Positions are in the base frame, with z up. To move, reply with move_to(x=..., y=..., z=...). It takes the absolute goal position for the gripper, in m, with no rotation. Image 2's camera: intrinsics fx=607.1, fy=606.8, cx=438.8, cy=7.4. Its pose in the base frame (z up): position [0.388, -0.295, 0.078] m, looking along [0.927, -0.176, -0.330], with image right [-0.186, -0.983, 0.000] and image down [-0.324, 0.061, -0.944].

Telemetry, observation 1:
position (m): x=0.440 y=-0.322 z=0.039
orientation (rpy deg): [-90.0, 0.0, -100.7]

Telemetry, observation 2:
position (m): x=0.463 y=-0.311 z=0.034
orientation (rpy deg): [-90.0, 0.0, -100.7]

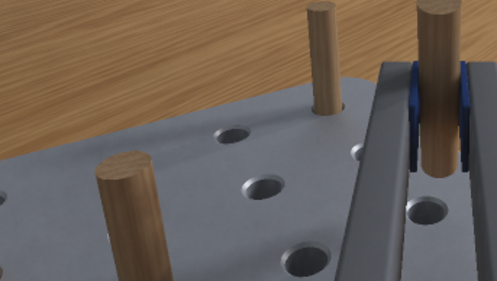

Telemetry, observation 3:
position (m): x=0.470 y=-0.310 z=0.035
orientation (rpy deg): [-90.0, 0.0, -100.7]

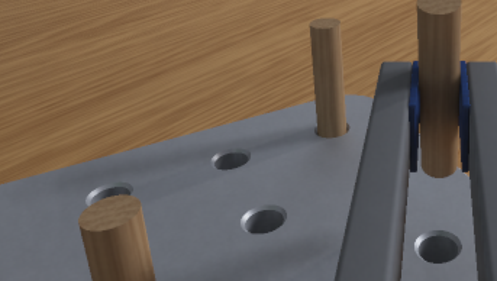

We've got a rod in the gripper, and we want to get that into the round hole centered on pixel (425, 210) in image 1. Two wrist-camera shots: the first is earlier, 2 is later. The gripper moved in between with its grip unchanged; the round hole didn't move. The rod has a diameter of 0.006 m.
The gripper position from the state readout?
x=0.470 y=-0.310 z=0.035

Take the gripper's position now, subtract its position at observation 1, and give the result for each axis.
x=0.030 y=0.012 z=-0.004
